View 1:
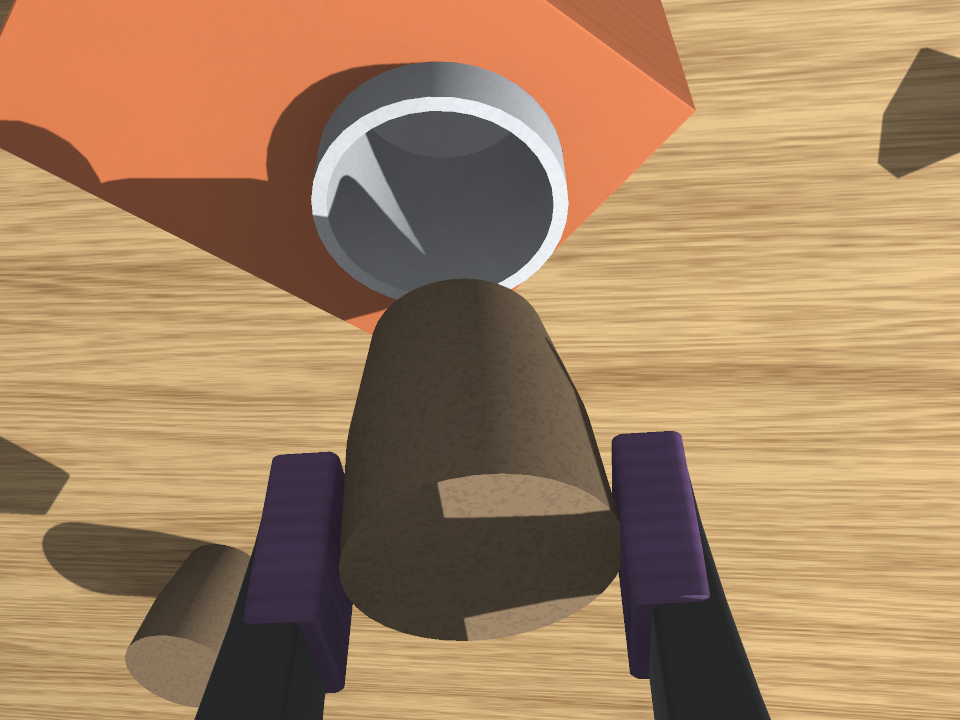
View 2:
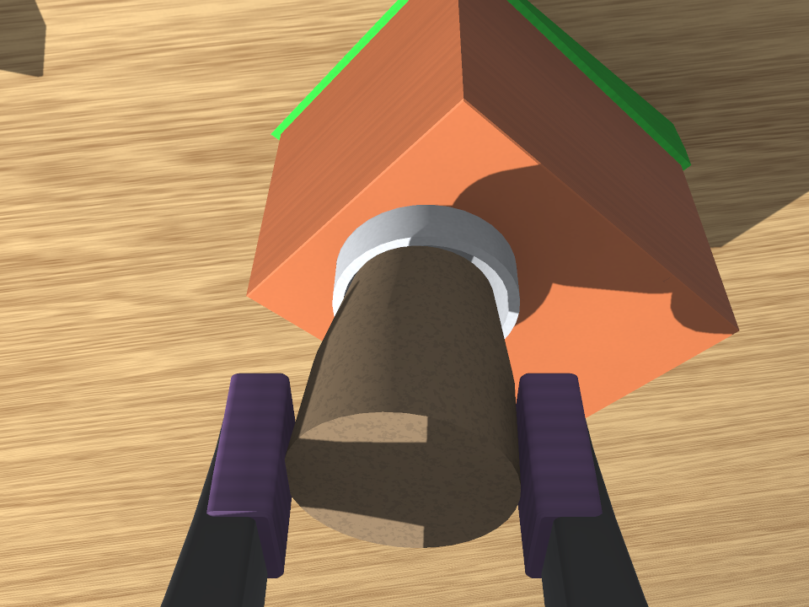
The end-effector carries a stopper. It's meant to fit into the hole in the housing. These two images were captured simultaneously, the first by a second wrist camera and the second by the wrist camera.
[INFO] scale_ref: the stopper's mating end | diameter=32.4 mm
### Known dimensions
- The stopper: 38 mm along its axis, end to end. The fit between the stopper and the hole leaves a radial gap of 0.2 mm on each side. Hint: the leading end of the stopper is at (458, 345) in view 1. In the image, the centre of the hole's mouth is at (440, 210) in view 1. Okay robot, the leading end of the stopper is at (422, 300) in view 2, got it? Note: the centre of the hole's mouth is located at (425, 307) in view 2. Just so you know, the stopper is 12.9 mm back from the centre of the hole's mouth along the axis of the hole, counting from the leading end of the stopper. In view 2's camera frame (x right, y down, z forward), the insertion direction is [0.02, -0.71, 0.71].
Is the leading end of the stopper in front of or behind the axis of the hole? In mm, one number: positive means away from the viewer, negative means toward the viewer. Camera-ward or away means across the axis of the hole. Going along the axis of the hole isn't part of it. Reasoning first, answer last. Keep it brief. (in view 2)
View 2: leading end at (422, 300), hole at (425, 307)
View 1: leading end at (458, 345), hole at (440, 210)
Let g be the gap along the axis, d the offset away from view 2's camera, and s the offset to the right in view 2
s ≈ -0.7 mm
In view 2 it looks -1.3 mm out along the axis: 0.71 g + 0.71 d = -1.3
In view 1 it looks 19.4 mm out along the axis: 0.6 g - 0.8 d + 0.12 s = 19.4
Solving: g = 12.9 mm, d = -14.7 mm
Answer: -14.7
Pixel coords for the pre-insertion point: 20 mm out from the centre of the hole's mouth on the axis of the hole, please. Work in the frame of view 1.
(439, 302)
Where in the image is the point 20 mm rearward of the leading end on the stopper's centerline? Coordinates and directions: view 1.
(470, 449)
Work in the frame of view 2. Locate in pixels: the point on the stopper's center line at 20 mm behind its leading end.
(412, 388)
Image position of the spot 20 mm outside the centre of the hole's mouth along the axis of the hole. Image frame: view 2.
(425, 385)
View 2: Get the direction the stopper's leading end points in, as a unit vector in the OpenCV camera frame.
[0.10, -0.70, 0.71]
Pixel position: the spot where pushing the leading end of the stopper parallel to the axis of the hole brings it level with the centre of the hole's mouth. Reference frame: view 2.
(422, 251)
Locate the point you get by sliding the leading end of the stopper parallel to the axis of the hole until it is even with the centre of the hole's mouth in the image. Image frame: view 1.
(457, 287)
